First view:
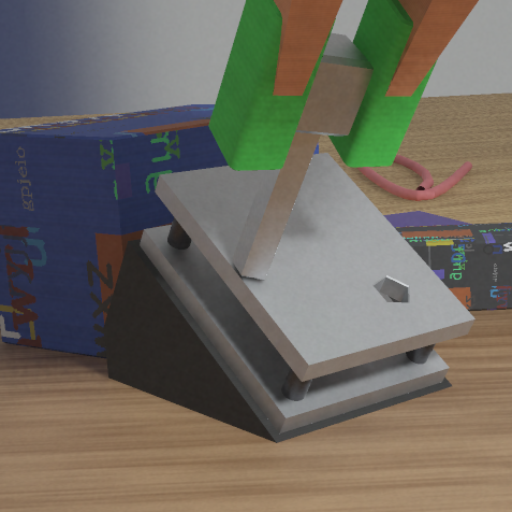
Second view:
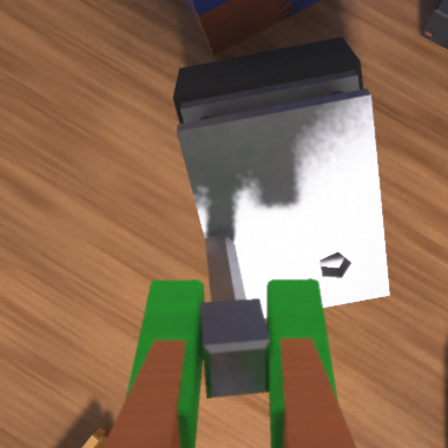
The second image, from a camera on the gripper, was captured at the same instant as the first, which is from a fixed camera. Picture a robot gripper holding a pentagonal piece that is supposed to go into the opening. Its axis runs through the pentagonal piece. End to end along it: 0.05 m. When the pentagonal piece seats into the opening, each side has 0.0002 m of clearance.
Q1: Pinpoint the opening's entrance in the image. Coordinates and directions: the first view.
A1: [393, 290]
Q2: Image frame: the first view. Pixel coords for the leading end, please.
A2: [250, 269]
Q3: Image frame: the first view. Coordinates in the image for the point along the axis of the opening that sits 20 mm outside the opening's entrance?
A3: [426, 217]
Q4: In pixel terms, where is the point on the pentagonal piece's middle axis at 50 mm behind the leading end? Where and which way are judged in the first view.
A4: [335, 44]
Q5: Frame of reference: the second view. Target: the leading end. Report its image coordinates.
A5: [218, 245]
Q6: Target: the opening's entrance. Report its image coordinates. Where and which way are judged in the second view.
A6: [334, 265]
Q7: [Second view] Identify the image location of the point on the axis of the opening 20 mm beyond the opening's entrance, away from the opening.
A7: [348, 314]
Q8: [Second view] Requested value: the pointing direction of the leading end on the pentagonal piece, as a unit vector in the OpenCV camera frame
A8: [-0.15, -0.40, 0.91]
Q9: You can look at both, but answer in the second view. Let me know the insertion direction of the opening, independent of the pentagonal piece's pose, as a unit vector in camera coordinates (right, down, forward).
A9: [-0.07, -0.49, 0.87]
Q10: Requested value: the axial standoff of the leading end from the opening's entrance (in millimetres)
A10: 0.6 mm
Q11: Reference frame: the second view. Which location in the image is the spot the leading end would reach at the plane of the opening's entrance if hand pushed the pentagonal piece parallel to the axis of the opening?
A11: [218, 244]
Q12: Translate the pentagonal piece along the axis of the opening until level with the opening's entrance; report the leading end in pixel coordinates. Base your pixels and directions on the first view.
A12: [250, 271]
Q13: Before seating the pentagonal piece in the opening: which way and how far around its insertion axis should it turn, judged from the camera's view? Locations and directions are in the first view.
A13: counterclockwise 10°
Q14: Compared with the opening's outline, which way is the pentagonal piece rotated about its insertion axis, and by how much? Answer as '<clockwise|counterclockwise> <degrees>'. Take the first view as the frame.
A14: clockwise 10
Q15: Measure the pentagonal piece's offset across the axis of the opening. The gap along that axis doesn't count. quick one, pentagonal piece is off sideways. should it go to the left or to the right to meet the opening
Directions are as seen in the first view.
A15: to the right
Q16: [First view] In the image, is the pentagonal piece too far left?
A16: Yes
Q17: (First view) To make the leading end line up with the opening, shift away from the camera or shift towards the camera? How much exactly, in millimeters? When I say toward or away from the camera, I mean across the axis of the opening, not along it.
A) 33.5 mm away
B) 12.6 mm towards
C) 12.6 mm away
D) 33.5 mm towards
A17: C
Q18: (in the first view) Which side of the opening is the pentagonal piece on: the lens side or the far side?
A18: the lens side
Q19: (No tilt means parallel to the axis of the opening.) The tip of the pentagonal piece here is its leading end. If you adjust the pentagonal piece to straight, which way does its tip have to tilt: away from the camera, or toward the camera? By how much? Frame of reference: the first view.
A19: Away from the camera, 7 degrees
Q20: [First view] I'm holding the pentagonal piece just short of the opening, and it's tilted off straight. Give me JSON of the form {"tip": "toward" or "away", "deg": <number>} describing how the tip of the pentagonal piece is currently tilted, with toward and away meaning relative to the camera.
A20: {"tip": "toward", "deg": 7}
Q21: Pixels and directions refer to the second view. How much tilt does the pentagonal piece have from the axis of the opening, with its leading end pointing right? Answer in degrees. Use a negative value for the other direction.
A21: -5
